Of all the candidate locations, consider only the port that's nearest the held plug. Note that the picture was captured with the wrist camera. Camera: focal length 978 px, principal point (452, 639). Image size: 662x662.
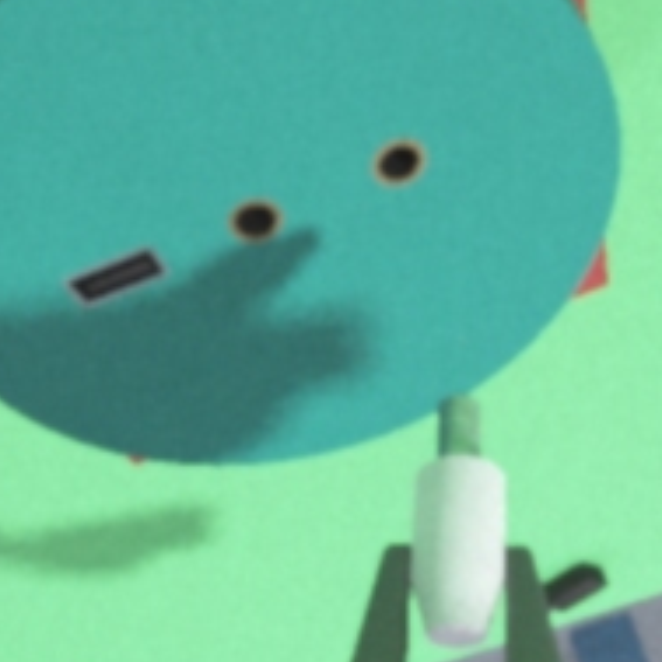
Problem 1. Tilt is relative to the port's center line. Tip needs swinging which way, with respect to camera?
Toward the camera.

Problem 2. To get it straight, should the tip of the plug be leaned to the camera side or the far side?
Lean it 5° to the camera side.

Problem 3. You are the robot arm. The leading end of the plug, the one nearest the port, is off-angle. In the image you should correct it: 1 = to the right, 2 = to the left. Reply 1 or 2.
2

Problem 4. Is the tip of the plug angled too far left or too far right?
Too far right

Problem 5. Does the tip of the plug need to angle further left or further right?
Further left

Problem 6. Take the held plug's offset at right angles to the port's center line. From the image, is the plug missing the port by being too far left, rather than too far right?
Yes

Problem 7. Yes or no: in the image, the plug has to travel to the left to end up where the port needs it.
No

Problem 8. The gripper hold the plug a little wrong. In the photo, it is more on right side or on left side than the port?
Left side
